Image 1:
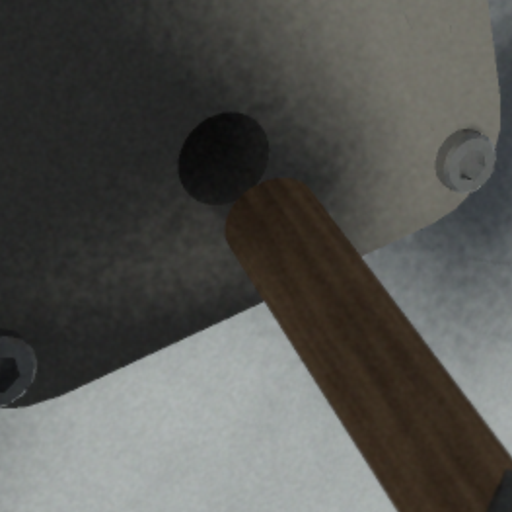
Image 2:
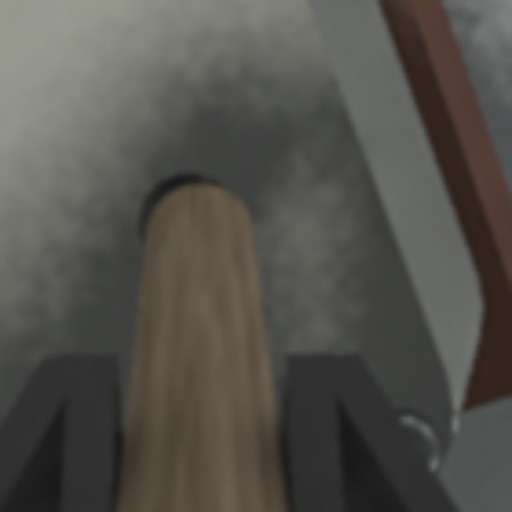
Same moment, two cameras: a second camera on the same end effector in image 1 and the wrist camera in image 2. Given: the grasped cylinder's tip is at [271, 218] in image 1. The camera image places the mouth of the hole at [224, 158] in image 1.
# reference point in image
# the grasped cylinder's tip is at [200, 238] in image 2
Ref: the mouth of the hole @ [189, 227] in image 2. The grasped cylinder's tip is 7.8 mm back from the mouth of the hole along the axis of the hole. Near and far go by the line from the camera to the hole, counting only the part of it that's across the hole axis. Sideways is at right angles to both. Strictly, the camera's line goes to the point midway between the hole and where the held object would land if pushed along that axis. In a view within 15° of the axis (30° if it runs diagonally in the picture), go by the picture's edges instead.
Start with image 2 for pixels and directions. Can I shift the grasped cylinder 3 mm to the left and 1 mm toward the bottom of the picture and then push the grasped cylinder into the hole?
Not yet. Swing the grasped cylinder's tail end 13 degrees to the left, pivoting on its tip. Then make that move, and push it straight in.
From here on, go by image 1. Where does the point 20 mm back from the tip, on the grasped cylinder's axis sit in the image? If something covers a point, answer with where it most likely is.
[376, 371]
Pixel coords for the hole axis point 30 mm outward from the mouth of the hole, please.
[408, 293]
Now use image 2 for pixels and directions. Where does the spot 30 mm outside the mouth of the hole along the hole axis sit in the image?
[80, 337]
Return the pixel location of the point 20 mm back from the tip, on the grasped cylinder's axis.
[201, 322]
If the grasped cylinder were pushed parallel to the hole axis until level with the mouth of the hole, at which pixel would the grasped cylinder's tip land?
[222, 214]
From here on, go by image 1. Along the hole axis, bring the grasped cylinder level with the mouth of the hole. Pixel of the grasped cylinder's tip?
[230, 188]
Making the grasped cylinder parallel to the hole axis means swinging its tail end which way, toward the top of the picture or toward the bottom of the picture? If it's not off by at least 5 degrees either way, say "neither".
up
